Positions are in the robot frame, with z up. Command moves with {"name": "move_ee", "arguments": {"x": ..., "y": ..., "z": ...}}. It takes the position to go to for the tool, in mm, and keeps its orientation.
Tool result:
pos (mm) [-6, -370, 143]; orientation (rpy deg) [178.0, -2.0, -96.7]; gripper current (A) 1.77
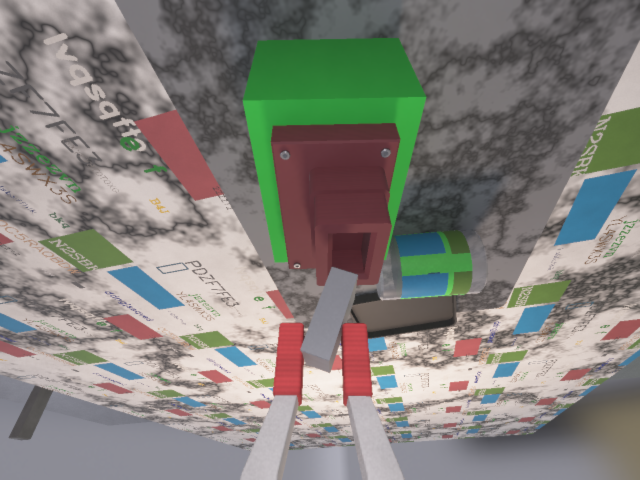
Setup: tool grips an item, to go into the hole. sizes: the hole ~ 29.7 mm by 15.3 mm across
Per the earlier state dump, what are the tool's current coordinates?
[-6, -370, 143]
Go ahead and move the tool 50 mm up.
{"name": "move_ee", "arguments": {"x": -6, "y": -370, "z": 193}}
